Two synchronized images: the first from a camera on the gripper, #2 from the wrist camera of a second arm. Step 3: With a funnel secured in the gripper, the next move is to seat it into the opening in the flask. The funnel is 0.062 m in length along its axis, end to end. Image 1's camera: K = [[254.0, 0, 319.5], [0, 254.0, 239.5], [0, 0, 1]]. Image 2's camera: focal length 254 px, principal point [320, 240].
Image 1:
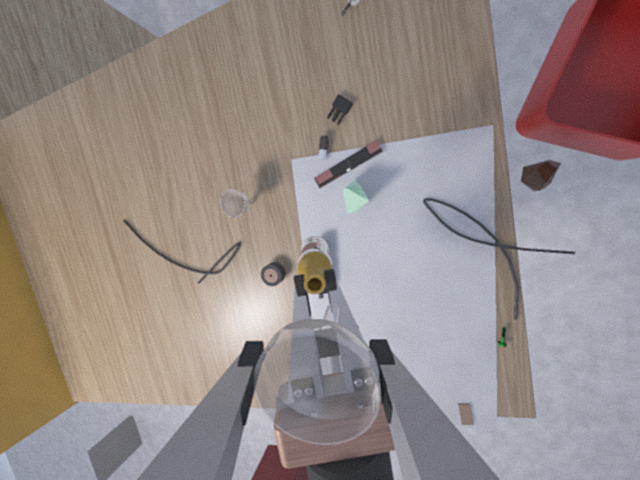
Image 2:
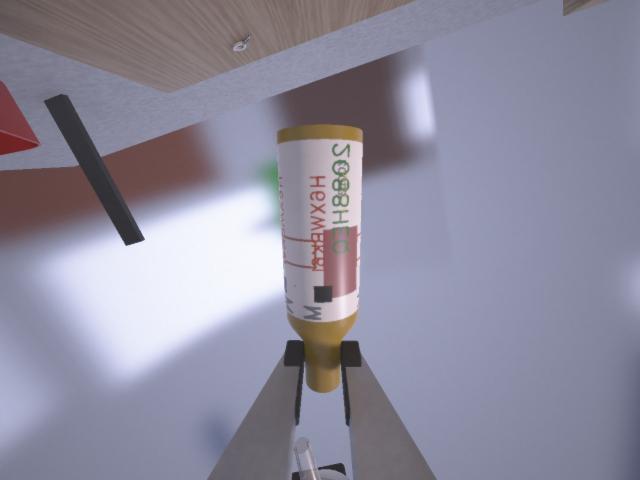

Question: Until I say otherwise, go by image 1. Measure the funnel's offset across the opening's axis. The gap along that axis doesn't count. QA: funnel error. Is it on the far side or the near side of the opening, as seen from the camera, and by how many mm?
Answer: Far side, 3.2 mm
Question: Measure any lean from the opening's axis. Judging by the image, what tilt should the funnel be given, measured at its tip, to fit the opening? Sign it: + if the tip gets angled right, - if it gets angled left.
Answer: -10°
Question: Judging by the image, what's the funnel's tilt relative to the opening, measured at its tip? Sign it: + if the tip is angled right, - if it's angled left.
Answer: 10°
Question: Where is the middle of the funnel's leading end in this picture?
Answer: [332, 309]
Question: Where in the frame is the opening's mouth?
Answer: [314, 284]
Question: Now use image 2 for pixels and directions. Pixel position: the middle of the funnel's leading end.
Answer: [301, 445]
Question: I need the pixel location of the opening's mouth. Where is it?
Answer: [323, 378]
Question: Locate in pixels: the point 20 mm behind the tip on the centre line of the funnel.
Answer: [309, 476]
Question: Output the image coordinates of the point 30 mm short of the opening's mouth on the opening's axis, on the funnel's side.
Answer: [323, 433]
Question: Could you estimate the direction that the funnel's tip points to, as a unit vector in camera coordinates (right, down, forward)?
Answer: [-0.18, -0.95, -0.26]
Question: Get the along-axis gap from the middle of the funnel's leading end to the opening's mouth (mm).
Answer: 31.5 mm
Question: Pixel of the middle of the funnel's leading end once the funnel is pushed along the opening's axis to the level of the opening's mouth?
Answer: [299, 386]
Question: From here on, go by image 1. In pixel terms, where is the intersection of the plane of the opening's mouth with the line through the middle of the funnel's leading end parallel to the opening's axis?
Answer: [329, 287]
